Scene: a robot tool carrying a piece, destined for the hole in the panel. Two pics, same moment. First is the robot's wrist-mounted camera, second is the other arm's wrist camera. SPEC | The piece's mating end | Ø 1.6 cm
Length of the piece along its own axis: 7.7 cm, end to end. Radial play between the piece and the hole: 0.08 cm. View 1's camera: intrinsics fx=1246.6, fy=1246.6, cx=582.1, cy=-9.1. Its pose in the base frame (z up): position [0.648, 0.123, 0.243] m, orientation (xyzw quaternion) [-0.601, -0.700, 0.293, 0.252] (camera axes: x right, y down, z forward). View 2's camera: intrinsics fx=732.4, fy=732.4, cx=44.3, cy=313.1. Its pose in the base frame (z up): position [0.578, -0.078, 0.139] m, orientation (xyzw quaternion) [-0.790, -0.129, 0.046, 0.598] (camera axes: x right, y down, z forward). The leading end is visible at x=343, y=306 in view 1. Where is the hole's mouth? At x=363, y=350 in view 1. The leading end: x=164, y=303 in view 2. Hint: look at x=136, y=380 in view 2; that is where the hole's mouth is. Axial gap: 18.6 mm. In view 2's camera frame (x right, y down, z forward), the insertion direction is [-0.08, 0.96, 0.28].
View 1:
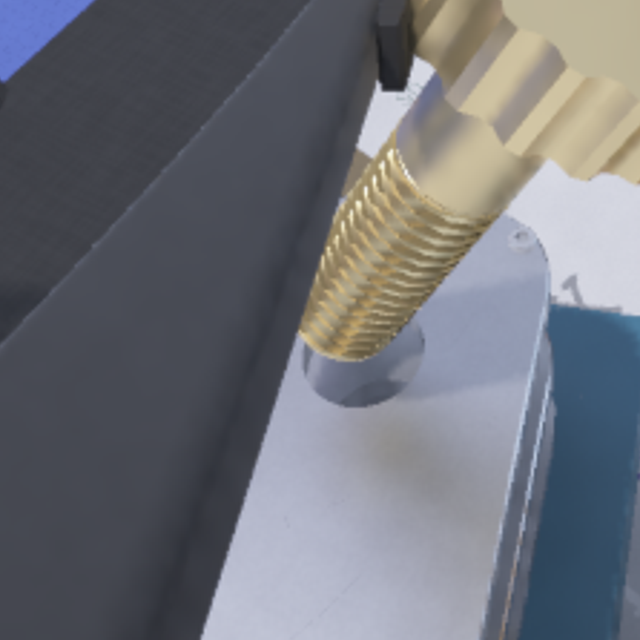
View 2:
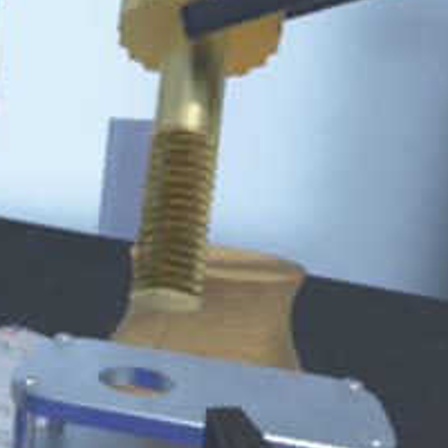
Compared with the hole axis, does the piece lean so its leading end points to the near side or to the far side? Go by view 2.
near side

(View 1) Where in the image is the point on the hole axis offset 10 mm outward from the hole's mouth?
x=354, y=313

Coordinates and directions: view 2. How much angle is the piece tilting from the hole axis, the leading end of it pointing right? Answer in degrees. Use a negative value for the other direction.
0.0

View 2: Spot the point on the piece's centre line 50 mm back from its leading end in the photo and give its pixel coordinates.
x=190, y=95

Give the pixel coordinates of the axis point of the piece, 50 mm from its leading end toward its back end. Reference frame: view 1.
x=506, y=96

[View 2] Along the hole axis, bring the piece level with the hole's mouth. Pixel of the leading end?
x=154, y=382

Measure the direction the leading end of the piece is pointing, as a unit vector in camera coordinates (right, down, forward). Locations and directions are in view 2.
[-0.15, 0.97, -0.20]

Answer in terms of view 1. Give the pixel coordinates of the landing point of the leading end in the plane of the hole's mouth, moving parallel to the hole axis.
x=360, y=376

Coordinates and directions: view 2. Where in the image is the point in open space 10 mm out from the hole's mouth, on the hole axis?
x=141, y=338

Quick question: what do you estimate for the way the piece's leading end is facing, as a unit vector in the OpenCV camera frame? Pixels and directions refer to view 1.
[-0.47, 0.61, 0.64]

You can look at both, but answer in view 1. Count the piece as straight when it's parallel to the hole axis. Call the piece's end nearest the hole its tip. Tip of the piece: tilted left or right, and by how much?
Left by 25.6°

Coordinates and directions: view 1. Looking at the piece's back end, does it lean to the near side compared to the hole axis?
yes
